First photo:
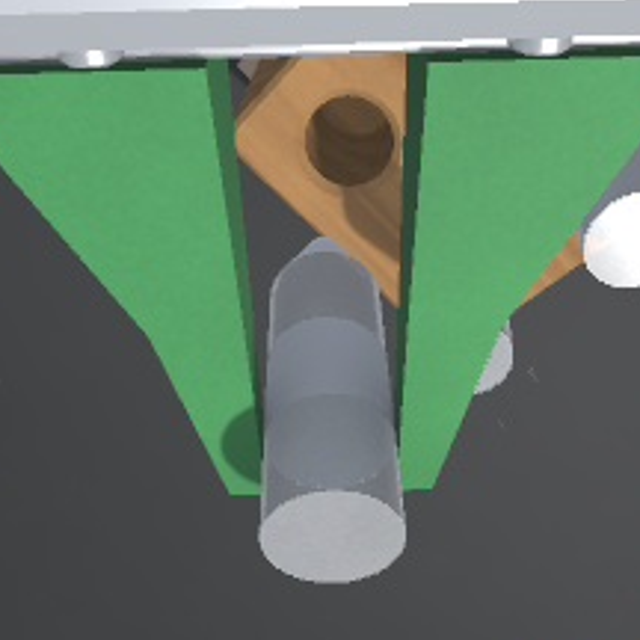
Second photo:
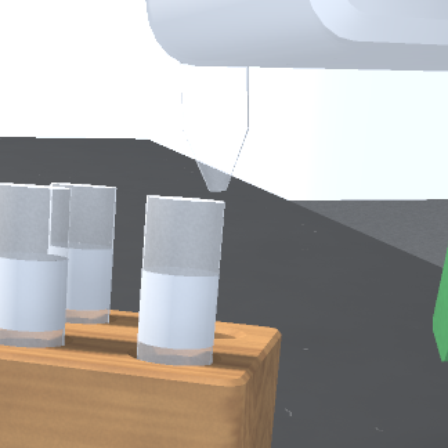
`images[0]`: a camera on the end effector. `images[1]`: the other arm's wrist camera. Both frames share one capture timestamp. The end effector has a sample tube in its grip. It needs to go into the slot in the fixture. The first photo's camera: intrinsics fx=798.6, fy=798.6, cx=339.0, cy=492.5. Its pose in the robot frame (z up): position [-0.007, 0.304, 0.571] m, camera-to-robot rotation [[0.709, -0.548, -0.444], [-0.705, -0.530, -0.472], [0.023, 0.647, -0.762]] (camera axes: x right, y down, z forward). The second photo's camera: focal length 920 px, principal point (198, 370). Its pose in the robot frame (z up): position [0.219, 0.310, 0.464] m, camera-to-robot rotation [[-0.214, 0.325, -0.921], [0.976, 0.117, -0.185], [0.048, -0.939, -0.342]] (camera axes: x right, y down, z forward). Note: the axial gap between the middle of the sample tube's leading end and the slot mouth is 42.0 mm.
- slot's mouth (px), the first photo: (348, 146)
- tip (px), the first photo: (323, 247)
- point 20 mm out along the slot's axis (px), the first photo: (342, 184)
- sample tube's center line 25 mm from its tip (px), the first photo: (325, 324)
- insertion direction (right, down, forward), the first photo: [0.07, -0.71, 0.70]
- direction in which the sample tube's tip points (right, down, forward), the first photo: [-0.03, -0.74, 0.67]
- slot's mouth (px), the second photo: (205, 331)
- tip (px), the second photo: (217, 190)
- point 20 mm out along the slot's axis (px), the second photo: (210, 265)
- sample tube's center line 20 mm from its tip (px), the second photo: (215, 121)
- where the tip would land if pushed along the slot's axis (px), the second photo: (206, 329)
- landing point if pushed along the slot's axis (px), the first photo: (338, 157)
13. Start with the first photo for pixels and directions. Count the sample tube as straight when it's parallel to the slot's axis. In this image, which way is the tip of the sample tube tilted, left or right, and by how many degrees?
Left, 6 degrees
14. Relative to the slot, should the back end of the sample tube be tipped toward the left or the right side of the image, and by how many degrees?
Toward the left side, 6 degrees
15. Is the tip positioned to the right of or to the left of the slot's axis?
left
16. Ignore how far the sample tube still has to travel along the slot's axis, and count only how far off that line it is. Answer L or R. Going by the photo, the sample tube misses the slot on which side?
L
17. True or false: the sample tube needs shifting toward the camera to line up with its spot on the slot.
True
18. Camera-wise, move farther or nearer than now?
Nearer
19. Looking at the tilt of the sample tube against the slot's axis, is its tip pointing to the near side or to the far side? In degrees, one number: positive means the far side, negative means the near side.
-1
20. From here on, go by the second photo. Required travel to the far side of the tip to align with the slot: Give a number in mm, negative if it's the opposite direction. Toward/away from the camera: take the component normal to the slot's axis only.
-4
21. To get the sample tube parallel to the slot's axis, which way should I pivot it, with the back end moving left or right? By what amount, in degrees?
right, 6 degrees
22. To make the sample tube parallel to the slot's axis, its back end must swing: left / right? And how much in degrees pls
right, 6 degrees
